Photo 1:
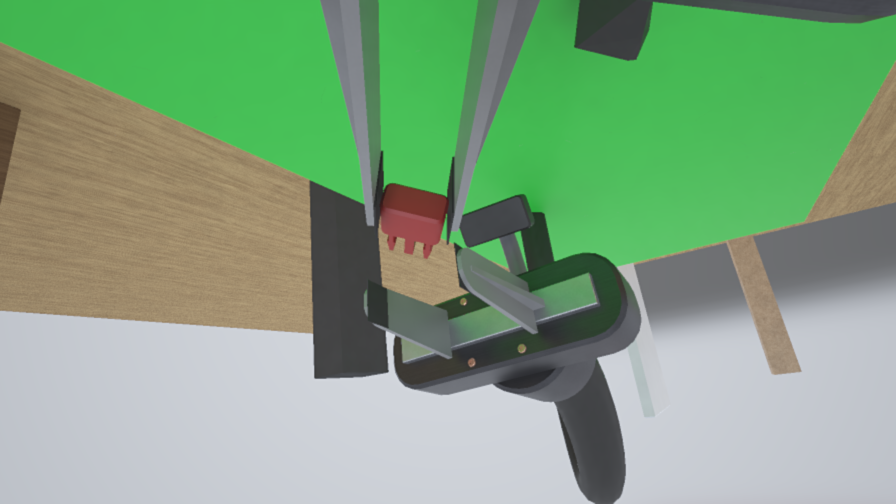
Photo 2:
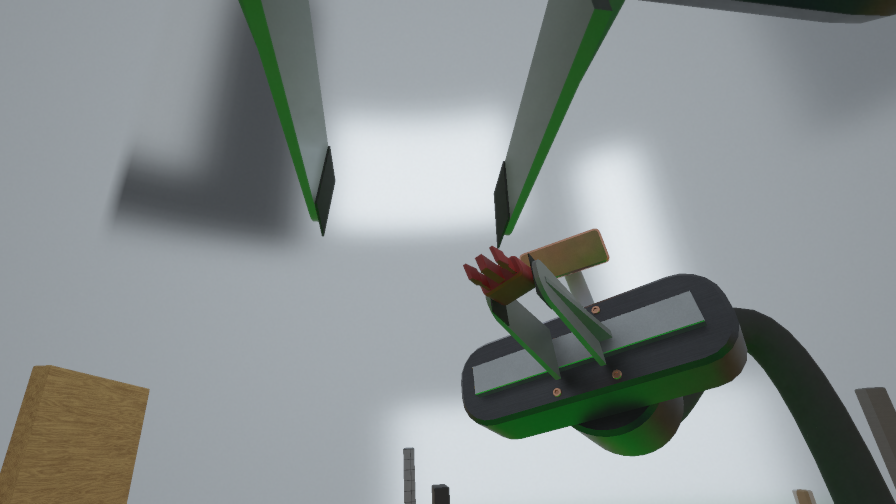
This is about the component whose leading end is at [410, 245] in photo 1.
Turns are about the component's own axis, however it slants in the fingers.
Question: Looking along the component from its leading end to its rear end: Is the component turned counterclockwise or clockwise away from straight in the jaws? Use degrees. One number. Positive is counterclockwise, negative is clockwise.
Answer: +10

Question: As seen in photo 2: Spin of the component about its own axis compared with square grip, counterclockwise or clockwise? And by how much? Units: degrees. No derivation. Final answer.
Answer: counterclockwise, 10 deg
